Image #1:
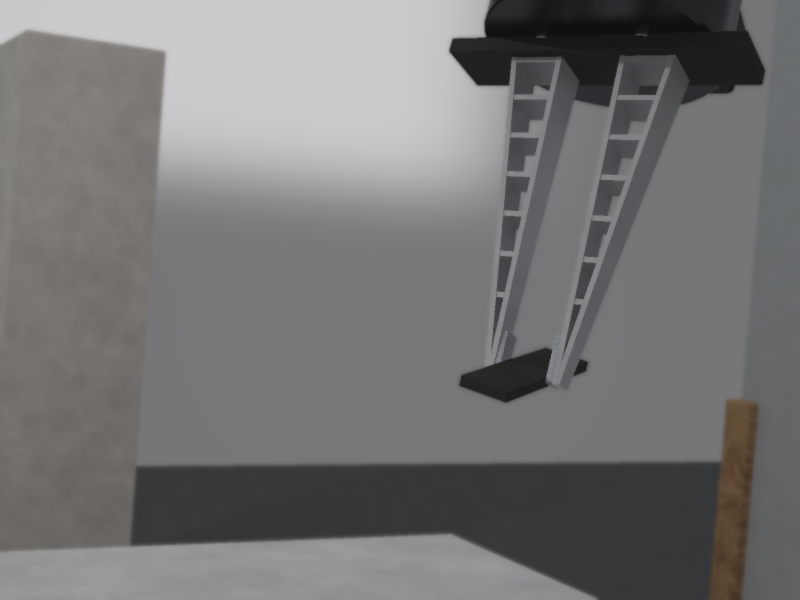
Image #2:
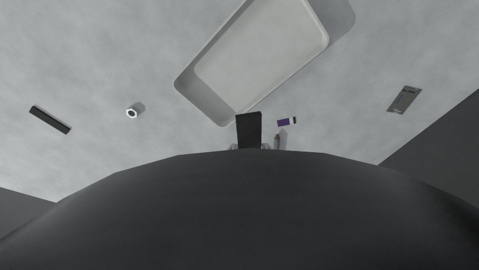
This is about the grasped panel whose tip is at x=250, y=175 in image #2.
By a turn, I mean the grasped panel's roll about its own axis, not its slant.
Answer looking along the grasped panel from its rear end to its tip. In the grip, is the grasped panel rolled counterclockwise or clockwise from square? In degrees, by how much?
counterclockwise, 12°

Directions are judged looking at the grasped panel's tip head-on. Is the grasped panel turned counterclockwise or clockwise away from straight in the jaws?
clockwise

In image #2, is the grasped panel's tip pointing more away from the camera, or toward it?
away

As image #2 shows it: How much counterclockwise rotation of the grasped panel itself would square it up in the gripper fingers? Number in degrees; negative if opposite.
-12
